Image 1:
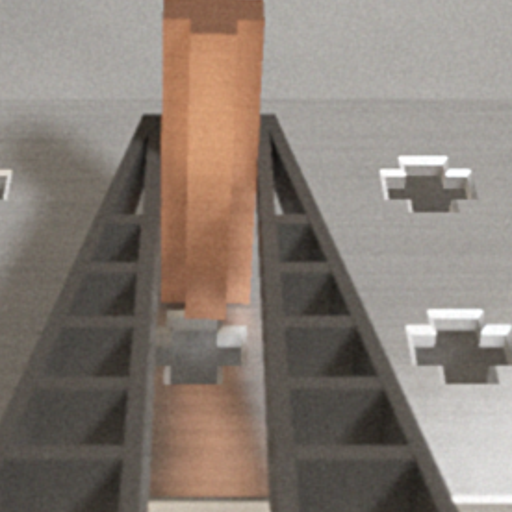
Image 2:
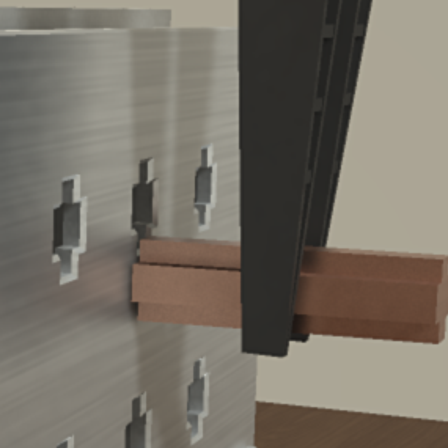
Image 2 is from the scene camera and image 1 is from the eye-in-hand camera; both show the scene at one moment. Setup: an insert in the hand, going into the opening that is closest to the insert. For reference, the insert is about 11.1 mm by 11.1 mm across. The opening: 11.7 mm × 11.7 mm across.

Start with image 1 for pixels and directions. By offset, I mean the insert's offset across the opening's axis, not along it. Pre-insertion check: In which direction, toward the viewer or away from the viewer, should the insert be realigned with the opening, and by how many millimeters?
Toward the viewer, 9.6 mm

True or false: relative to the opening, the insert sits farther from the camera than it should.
True

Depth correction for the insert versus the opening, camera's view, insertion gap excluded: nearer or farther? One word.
nearer

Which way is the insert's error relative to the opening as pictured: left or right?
Right
